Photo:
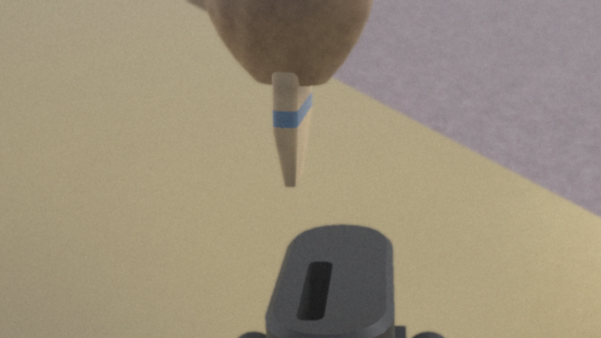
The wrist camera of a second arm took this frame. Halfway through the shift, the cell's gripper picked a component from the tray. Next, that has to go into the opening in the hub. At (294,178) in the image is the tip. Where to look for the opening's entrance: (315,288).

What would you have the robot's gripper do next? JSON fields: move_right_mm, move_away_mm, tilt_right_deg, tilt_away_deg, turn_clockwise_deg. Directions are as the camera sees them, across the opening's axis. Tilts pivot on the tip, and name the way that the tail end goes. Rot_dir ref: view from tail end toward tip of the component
{"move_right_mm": 2.1, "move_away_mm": -9.5, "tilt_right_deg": -3, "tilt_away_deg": -2, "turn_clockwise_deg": -1}
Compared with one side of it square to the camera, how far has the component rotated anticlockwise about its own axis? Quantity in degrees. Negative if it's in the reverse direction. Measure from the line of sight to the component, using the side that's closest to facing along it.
-8
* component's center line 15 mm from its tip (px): (293,59)
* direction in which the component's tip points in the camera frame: [-0.04, 0.94, 0.35]
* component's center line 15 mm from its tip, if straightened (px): (288,59)
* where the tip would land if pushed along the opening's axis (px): (298,258)
